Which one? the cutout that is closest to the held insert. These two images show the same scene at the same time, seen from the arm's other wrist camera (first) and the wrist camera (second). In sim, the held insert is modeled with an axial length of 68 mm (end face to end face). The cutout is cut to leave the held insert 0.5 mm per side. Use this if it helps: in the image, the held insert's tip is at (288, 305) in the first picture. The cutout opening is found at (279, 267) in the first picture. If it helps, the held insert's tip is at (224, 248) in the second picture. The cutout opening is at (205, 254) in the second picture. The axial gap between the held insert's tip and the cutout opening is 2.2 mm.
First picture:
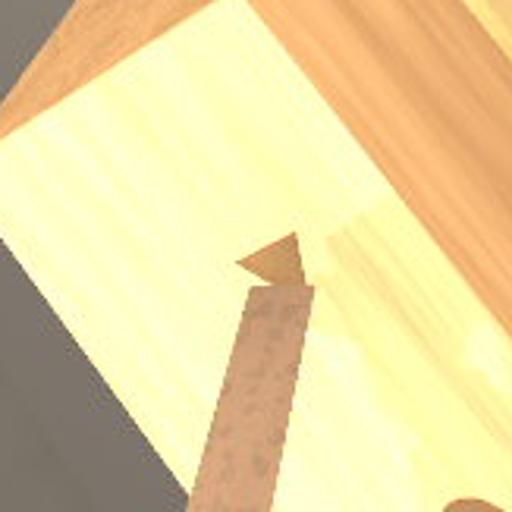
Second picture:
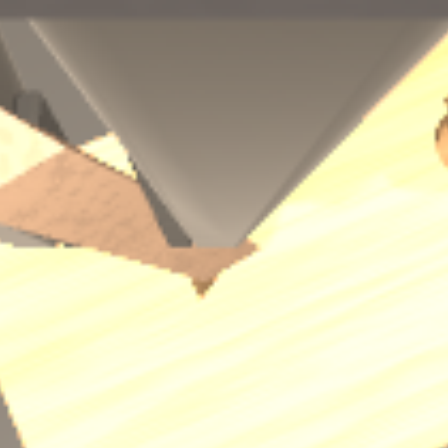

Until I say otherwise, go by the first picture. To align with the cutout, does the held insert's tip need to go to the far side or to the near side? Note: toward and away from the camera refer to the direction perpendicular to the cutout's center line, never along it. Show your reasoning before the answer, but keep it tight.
Tip at (288, 305), cutout at (279, 267)
Gap along the axis ≈ 2.2 mm
Pushed straight in, it lands at (292, 288)
Its miss has a component of 14.1 px to the far side
Scale that way ≈ 7.13 px/mm
Offset = 14.1 / 7.13 = 2.0 mm
Answer: near side

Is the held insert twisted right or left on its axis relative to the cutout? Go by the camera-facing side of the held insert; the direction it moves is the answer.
right

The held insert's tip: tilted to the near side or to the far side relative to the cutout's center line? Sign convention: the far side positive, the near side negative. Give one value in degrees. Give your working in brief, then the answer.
If it were straight, the held insert would be seen about 49° from end-on
It's seen about 43° from end-on
Its rear end leans 49 - 43 = 6° to the near side, so its tip points to the far side
Answer: 6
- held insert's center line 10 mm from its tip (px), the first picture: (269, 386)
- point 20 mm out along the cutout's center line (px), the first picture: (234, 452)
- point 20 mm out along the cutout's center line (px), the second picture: (178, 246)
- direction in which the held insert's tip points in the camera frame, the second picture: [0.07, 0.10, 0.99]
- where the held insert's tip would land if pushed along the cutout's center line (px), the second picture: (227, 249)

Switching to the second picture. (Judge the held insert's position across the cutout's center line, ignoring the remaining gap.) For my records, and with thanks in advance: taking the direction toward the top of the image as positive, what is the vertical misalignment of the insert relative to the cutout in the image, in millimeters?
+0.7 mm

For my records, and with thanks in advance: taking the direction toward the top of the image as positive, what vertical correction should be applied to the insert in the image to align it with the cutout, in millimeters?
-0.7 mm
